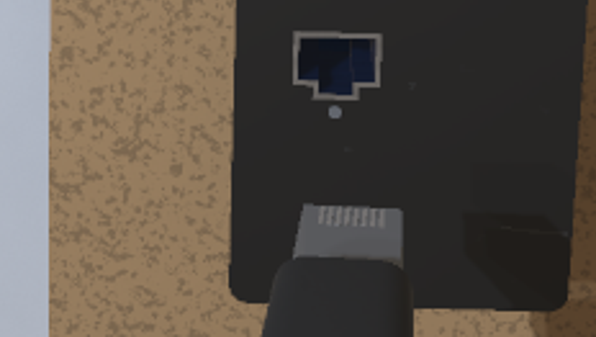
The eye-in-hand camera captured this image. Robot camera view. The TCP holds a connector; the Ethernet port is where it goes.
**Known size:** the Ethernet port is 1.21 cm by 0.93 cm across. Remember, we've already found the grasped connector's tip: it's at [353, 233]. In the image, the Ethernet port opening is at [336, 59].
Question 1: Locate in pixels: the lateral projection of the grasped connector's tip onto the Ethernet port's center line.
[344, 206]
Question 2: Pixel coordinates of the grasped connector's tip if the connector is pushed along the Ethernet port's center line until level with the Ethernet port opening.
[343, 79]
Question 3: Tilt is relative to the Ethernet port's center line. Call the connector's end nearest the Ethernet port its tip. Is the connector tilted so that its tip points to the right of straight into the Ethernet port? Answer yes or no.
yes
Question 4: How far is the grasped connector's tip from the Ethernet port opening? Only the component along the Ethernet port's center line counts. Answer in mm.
36.9 mm
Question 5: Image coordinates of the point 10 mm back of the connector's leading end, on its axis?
[347, 288]
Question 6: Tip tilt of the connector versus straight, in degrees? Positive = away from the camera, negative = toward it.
+4°
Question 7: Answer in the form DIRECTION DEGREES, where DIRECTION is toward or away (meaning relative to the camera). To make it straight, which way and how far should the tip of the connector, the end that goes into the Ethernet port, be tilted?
toward 4
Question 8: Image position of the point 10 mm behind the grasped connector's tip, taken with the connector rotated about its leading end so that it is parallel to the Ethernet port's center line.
[356, 294]
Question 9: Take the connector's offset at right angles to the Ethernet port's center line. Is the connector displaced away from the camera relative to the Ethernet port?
Yes
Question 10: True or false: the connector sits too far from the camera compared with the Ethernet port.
True
